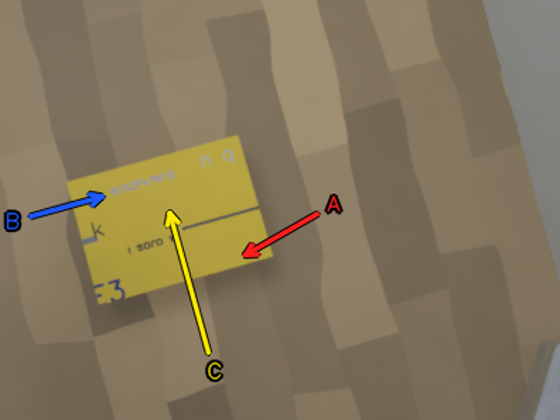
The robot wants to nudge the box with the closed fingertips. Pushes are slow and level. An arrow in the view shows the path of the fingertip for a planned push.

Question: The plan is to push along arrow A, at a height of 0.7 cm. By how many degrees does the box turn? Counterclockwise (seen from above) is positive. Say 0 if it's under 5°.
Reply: -15

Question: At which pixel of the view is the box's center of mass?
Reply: [171, 221]

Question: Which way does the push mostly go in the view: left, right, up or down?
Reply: left
